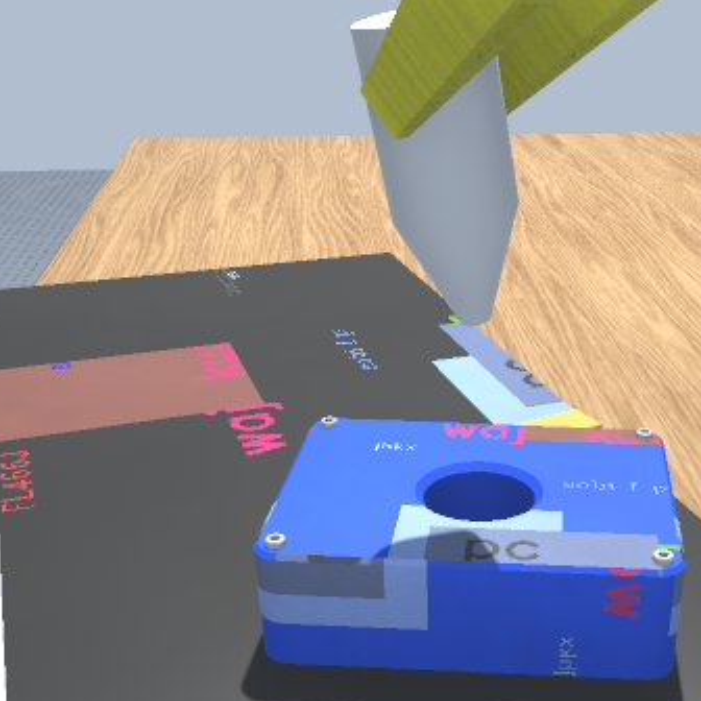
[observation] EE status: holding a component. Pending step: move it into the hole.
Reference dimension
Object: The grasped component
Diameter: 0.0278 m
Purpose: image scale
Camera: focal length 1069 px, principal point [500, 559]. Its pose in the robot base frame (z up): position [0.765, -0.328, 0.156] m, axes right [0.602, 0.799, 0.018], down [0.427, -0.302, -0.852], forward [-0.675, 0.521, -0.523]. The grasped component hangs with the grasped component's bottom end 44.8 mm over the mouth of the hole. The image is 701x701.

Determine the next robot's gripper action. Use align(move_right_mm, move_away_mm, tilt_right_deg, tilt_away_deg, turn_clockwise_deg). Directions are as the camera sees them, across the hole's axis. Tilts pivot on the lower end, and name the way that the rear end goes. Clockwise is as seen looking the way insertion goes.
align(1.2, 1.6, 10, 2, 0)
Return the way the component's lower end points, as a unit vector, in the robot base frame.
[0.08, 0.17, -0.98]
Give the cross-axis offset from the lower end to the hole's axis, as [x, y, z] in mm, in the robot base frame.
[-0.6, 1.9, 0.0]
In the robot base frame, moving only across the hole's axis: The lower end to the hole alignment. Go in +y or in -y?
+y
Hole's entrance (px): [479, 490]
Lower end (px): [475, 320]
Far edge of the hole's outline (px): [479, 464]
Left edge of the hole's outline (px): [423, 489]
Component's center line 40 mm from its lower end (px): [442, 139]
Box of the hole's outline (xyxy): [423, 464, 535, 517]
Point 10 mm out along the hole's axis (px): [479, 454]
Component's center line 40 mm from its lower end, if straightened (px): [476, 135]
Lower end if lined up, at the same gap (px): [480, 317]
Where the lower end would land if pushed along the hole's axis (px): [474, 493]
